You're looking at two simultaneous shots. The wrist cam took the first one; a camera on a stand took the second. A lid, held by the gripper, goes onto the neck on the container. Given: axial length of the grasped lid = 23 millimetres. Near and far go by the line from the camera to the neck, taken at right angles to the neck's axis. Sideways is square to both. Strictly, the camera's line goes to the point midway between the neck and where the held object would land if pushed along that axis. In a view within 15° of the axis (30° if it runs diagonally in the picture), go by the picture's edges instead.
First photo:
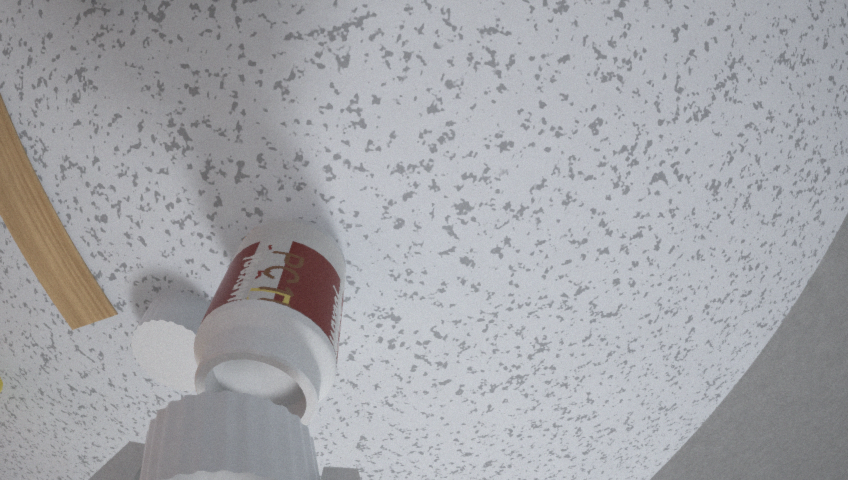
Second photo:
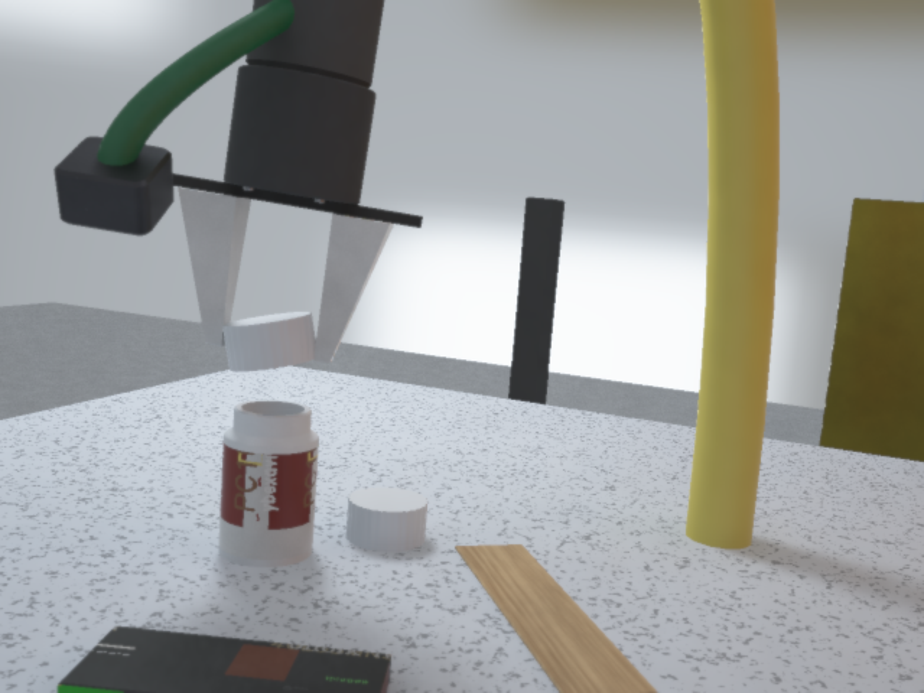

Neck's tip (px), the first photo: (254, 398)
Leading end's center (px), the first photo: (230, 449)
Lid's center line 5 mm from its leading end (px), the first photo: (230, 464)
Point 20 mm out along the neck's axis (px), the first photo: (242, 449)
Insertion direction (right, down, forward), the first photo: [-0.09, -0.47, 0.88]
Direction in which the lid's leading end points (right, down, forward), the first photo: [-0.29, -0.45, 0.85]
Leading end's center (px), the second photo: (274, 362)
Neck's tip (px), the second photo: (273, 407)
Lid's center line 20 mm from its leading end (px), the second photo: (268, 323)
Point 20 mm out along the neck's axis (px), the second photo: (275, 369)
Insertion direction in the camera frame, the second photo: [-0.08, 0.99, 0.14]
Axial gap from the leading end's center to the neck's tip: 0.025 m
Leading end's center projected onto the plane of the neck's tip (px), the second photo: (271, 410)
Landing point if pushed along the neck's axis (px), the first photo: (248, 383)

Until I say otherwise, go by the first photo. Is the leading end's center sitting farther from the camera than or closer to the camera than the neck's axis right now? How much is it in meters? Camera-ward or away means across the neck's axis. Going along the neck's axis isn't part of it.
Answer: Closer, 0.005 m

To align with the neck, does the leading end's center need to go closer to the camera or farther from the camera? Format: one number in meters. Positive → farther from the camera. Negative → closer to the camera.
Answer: 0.005

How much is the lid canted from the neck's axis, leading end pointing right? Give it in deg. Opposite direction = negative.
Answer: -10.8

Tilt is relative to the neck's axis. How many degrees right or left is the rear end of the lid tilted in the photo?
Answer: 10.8° right.

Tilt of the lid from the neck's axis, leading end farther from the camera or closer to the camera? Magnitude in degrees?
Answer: Farther, 4.9 degrees

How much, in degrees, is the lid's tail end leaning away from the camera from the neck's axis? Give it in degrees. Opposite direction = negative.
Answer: -4.9

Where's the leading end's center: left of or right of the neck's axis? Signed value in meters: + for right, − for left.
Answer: -0.003

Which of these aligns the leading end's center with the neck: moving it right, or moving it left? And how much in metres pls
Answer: Right, 0.003 m
